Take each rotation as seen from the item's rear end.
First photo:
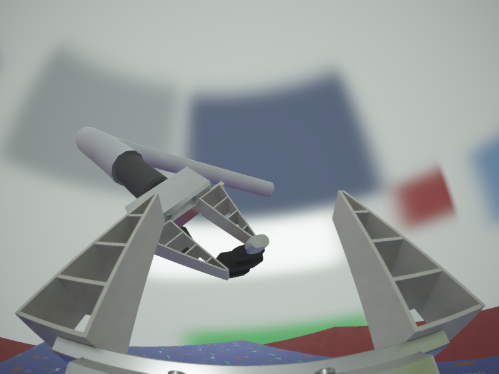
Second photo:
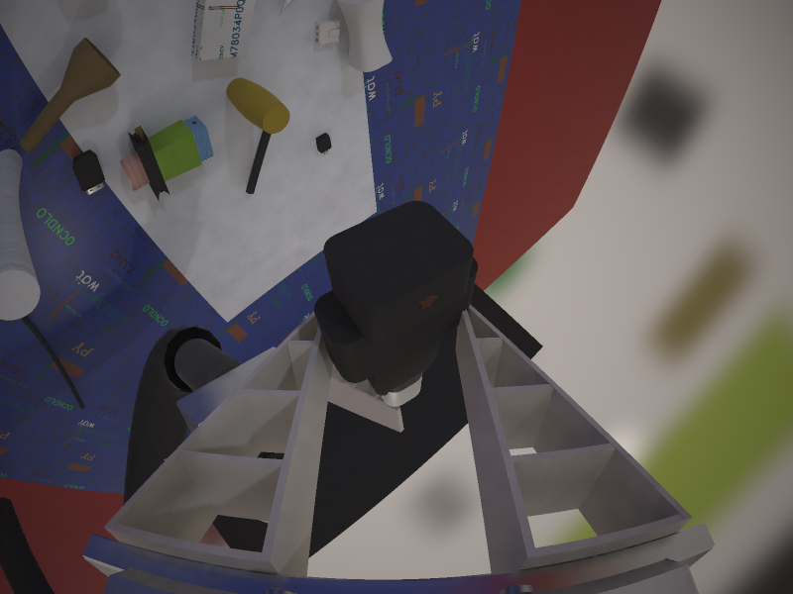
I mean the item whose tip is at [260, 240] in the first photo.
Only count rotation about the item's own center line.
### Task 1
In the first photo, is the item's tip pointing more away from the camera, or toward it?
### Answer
toward
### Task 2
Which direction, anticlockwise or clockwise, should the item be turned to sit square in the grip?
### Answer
clockwise
